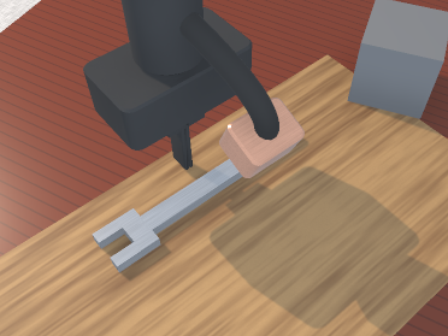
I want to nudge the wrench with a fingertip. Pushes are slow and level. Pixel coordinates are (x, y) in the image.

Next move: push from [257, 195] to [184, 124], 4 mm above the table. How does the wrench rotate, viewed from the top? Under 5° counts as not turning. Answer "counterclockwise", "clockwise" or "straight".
counterclockwise
